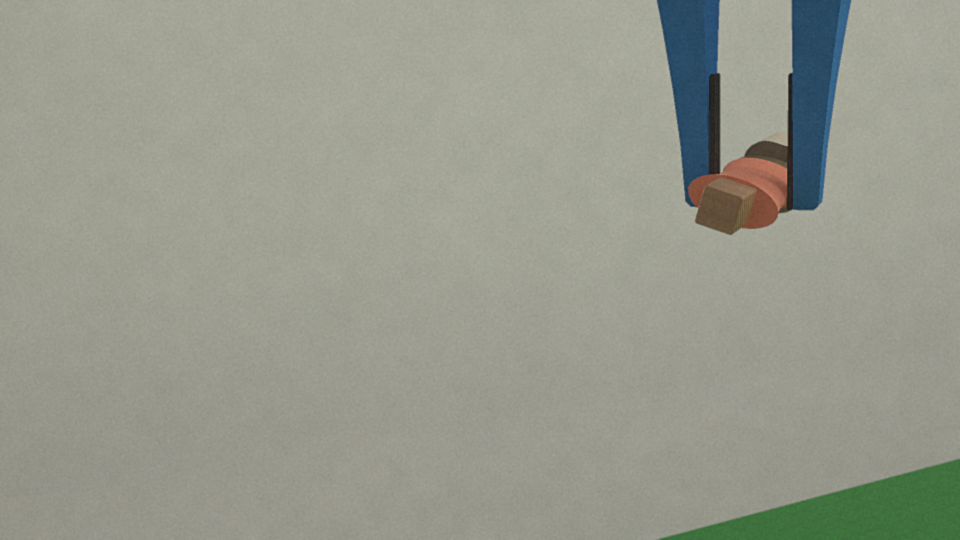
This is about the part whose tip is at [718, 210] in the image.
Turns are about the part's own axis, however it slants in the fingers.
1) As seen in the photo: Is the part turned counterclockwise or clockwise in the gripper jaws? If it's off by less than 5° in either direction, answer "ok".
Clockwise
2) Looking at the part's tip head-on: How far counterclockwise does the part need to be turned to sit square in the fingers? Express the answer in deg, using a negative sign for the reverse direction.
17
